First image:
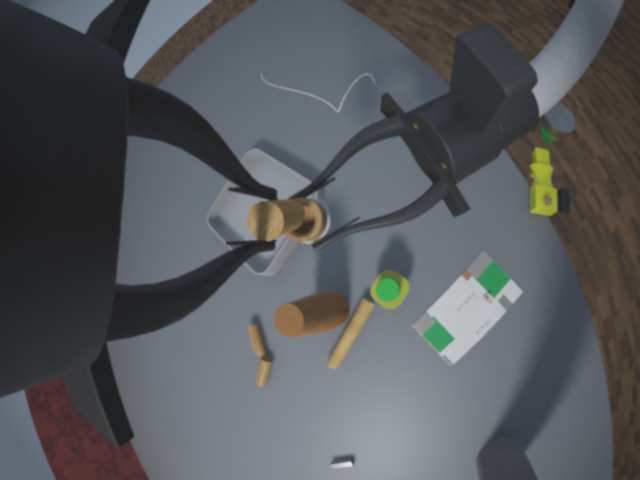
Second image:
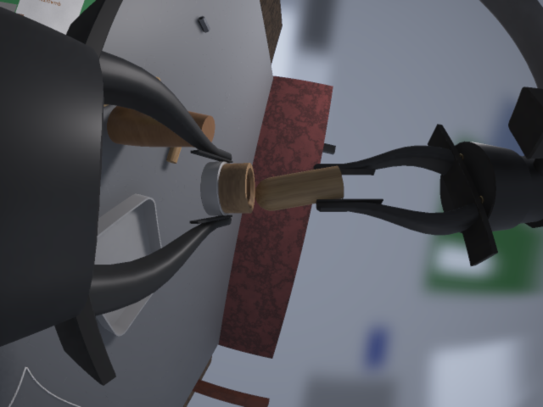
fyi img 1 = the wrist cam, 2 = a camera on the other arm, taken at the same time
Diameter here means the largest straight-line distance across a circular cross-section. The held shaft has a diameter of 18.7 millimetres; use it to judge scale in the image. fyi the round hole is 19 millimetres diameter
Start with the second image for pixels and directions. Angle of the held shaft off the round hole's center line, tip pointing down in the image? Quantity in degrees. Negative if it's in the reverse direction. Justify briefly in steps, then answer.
Tip at [255, 197]
30 mm back along its center line: [308, 187]
If it were straight, that would be at [309, 196]
The difference has a component of 8.9 px up in the image
At about 1.8 px/mm, that's 8.9 / 1.8 = 4.9 mm
Its tail end leans asin(4.9 / 30) = 9° that way, so its tip points down in the image
Answer: 9
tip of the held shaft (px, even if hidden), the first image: [293, 213]
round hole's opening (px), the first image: [300, 219]
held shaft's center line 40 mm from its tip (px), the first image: [270, 219]
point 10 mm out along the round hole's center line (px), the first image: [294, 219]
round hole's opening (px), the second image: [250, 188]
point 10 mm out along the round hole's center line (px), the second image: [268, 187]
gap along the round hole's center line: 2.7 mm
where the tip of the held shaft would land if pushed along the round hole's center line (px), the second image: [250, 197]
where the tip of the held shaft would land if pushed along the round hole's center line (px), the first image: [295, 213]

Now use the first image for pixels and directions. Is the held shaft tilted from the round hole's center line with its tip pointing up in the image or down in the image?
up

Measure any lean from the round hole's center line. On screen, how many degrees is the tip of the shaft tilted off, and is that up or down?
7°, up

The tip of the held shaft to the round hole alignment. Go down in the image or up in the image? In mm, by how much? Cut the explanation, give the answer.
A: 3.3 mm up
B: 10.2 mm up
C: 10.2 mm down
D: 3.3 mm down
D

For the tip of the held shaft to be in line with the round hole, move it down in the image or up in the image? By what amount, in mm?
down, 3.3 mm
